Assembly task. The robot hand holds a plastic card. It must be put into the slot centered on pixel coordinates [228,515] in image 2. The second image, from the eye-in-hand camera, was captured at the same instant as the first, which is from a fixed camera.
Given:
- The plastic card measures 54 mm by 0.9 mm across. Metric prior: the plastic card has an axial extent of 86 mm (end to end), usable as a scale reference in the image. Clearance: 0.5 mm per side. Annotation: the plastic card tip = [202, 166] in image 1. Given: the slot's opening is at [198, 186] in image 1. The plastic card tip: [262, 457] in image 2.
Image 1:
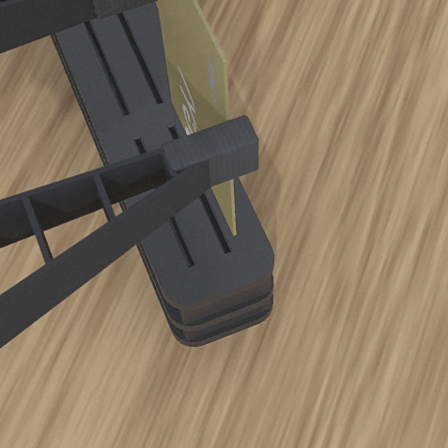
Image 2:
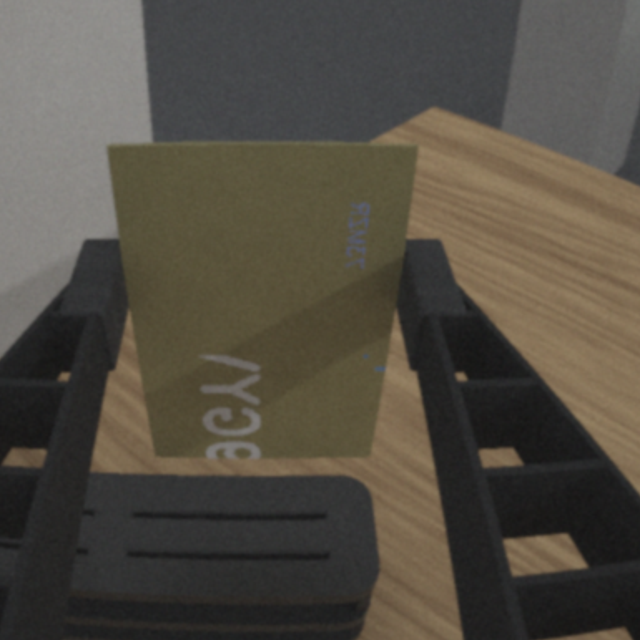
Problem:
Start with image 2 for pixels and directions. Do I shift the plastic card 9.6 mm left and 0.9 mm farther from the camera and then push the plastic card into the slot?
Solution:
Yes. It's already straight, so go ahead.
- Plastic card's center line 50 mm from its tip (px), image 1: [192, 69]
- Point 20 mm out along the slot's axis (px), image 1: [195, 155]
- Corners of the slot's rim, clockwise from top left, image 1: [169, 127], [174, 126], [229, 248], [224, 250]
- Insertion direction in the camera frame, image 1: [0.02, 0.42, 0.91]
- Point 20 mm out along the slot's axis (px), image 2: [225, 474]
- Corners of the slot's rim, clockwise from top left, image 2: [134, 510], [323, 512], [324, 518], [133, 516]
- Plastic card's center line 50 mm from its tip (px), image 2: [262, 304]
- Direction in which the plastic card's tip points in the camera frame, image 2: [0.00, 0.78, 0.62]
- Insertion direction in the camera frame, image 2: [0.00, 0.78, 0.62]
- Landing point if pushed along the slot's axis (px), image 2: [262, 517]
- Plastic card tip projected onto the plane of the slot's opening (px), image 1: [207, 209]
